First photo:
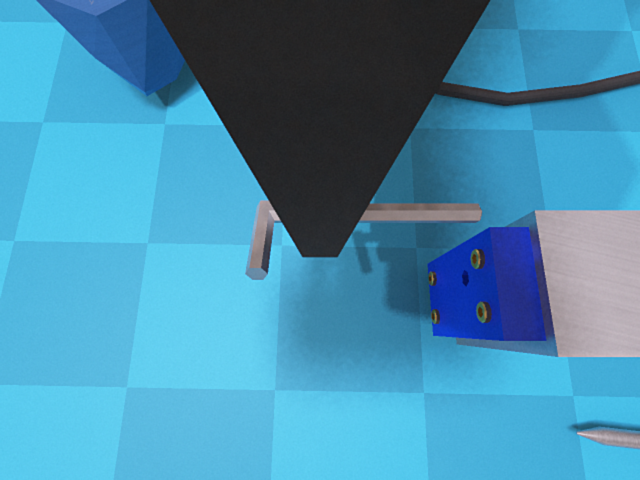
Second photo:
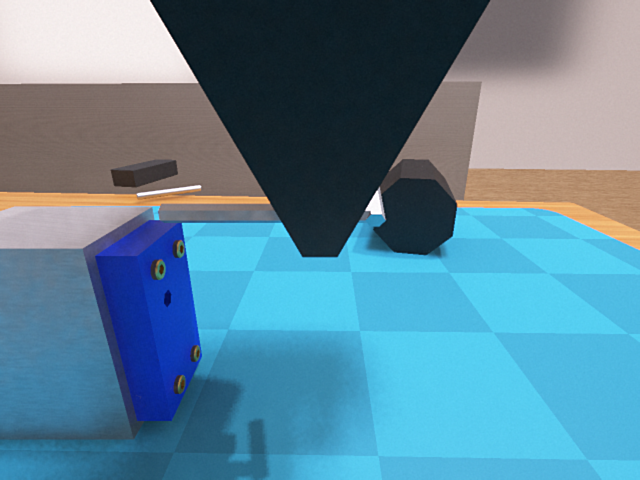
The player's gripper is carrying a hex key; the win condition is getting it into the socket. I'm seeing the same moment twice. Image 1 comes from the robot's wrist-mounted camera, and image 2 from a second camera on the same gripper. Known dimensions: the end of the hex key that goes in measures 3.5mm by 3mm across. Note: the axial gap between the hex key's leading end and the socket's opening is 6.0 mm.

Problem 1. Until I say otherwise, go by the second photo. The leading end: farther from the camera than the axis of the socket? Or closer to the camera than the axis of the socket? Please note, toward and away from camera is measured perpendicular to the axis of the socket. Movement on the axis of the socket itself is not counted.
closer
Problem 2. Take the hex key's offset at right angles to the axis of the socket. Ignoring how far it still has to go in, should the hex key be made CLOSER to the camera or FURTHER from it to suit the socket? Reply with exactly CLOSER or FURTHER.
FURTHER
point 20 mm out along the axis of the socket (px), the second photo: (256, 298)
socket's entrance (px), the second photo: (167, 298)
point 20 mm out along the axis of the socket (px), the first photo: (380, 278)
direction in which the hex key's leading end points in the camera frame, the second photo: [-1.00, 0.00, 0.00]
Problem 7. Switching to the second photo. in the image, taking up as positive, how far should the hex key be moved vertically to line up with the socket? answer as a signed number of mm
-16.8 mm
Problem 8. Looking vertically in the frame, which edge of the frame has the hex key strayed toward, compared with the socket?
The top edge
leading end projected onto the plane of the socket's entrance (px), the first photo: (511, 213)
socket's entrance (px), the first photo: (465, 278)
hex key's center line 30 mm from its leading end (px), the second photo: (330, 213)
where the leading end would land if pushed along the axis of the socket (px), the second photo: (128, 213)
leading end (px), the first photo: (478, 213)
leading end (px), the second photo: (161, 213)
